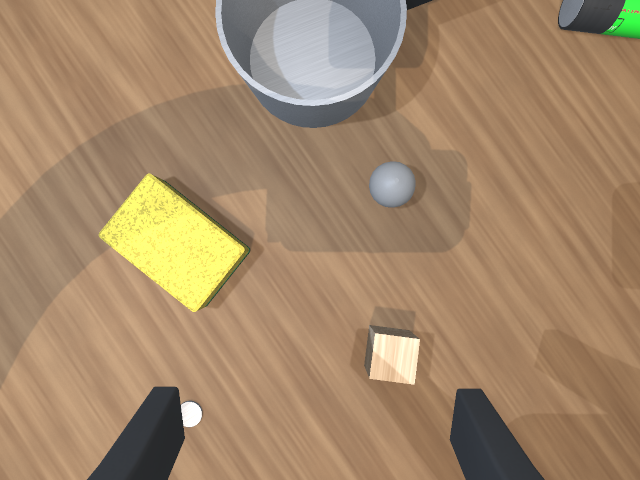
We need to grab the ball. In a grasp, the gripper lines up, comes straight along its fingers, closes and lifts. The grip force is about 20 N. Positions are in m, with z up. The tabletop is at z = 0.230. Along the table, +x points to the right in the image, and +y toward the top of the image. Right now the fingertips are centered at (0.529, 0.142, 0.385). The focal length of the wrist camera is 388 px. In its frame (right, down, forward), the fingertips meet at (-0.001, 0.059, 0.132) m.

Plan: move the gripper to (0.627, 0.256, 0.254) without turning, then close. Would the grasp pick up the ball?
No.
